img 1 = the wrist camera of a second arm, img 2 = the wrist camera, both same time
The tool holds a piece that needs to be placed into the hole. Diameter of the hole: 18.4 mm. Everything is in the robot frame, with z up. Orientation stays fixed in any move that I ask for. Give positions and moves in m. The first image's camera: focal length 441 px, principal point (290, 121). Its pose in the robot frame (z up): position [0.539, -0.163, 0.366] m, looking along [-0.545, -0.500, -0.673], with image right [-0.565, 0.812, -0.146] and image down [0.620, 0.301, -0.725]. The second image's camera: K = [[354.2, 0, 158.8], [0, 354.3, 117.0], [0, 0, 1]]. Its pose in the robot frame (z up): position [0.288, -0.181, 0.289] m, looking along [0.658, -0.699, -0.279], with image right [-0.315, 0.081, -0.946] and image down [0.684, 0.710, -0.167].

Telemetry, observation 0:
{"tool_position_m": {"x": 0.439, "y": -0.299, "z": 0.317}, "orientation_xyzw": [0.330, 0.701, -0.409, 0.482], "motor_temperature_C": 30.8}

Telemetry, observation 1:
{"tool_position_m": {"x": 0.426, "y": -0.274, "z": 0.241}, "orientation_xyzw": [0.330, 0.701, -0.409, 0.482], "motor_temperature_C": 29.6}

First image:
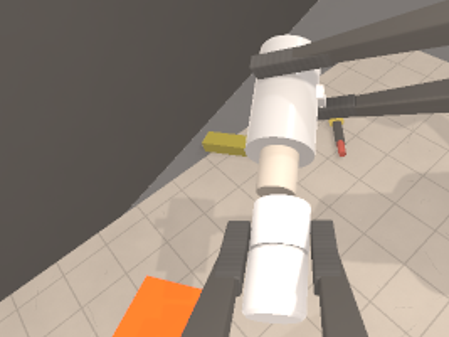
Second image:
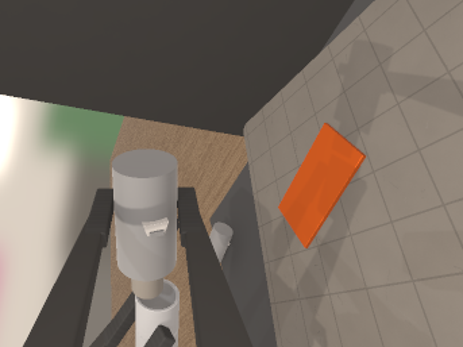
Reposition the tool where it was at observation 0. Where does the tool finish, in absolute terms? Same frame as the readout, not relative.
{"x": 0.439, "y": -0.299, "z": 0.317}
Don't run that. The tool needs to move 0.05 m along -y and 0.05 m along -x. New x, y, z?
{"x": 0.376, "y": -0.324, "z": 0.241}
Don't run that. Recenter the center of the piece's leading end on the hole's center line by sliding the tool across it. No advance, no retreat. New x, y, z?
{"x": 0.424, "y": -0.273, "z": 0.236}
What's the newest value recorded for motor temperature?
29.6 C
